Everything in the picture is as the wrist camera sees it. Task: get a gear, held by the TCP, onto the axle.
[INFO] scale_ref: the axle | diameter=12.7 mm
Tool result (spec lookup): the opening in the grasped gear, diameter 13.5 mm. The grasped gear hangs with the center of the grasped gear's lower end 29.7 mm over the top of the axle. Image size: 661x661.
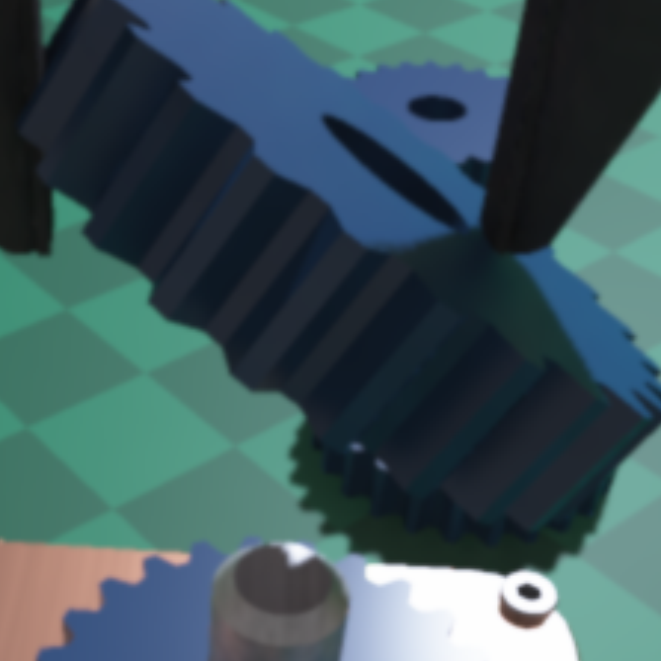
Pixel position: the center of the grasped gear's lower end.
(307, 285)
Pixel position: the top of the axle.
(282, 578)
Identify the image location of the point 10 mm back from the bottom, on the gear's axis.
(393, 176)
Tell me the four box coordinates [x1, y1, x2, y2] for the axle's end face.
[233, 543, 331, 615]
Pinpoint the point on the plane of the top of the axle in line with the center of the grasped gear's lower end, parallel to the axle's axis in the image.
(279, 558)
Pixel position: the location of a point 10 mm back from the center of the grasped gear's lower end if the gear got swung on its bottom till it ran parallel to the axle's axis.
(320, 162)
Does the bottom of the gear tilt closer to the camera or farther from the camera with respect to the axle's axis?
Closer
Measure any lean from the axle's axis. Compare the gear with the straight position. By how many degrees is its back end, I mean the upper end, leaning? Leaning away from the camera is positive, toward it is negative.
+15°
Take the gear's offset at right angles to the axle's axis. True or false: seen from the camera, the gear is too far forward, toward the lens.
False
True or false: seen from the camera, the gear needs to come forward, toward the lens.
True
